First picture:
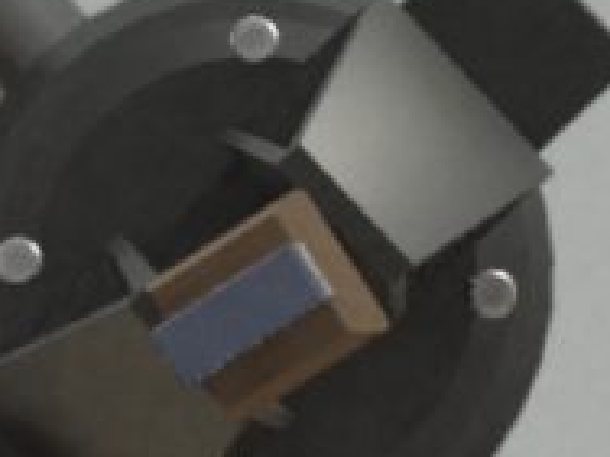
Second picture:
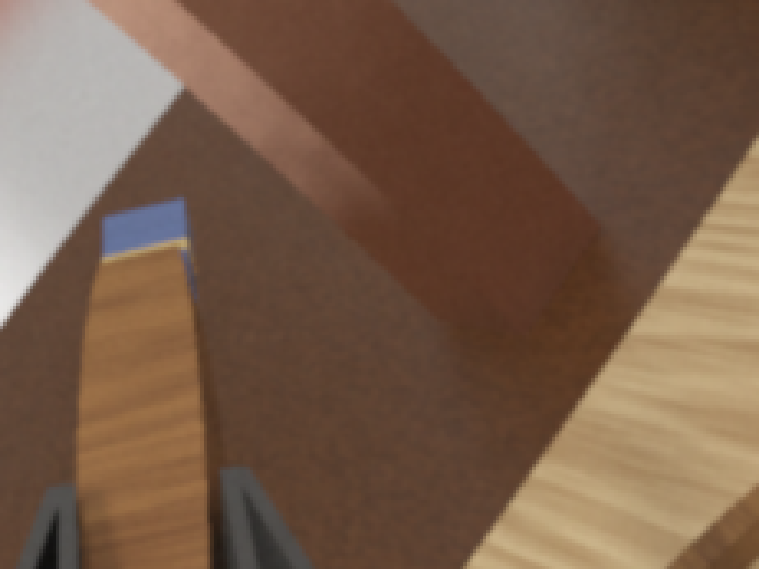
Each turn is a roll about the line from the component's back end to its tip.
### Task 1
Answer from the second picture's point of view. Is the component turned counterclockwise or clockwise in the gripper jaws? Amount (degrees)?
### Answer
counterclockwise, 11°

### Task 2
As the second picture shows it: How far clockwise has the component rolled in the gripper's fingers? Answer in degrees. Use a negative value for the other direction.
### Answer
-11
